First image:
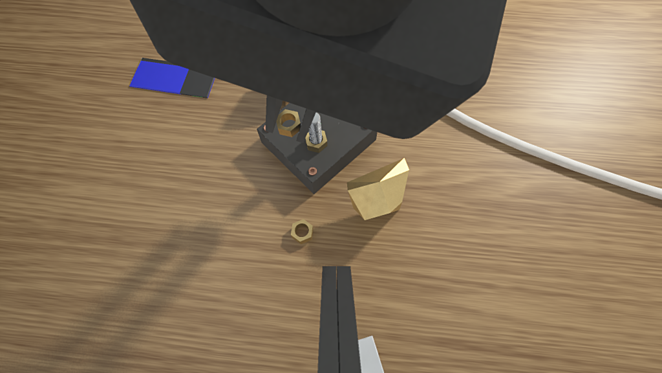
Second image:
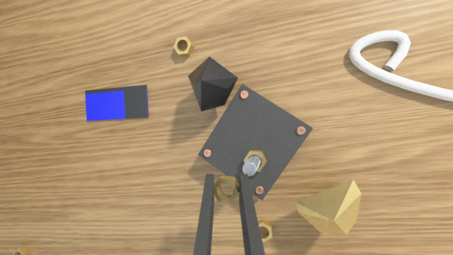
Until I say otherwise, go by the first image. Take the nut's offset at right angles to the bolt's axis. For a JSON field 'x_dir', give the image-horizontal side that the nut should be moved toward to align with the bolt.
right
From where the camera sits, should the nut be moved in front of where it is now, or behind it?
behind
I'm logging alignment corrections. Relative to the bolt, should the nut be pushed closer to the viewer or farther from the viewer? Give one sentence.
It should be pushed farther from the viewer.
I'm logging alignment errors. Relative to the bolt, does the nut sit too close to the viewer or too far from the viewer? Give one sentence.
It sits too close to the viewer.
